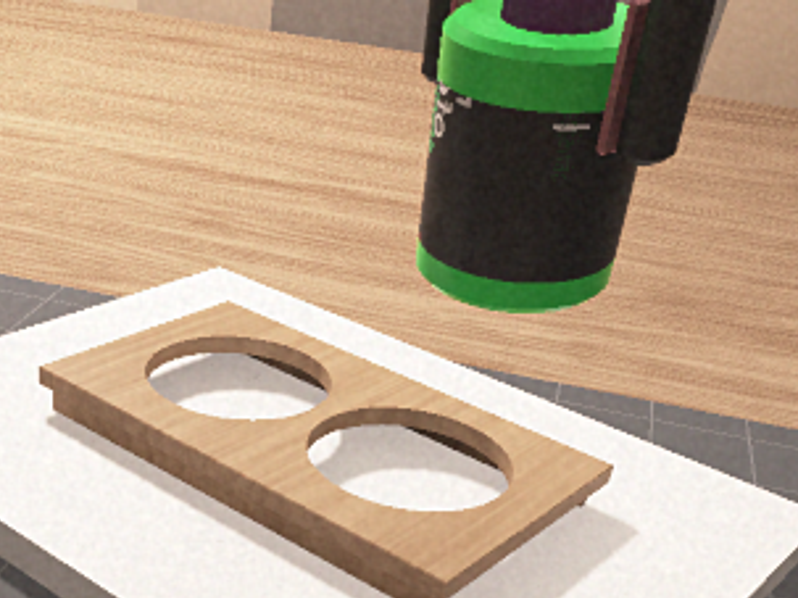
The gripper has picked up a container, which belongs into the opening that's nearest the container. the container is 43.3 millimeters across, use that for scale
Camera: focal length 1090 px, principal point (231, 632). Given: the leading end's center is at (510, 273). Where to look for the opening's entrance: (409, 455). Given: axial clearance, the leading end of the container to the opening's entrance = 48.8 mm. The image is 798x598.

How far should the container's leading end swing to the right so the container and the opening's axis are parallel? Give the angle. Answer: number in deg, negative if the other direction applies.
-3

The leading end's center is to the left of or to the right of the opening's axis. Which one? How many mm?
right, 14 mm

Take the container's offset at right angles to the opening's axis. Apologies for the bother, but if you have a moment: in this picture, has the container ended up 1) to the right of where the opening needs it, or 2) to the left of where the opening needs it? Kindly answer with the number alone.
1

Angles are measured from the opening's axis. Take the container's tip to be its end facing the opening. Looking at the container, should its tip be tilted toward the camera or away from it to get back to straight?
toward

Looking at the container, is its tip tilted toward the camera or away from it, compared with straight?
away
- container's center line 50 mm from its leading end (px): (554, 30)
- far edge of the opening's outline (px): (421, 410)
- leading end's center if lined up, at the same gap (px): (446, 266)
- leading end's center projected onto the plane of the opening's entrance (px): (465, 461)
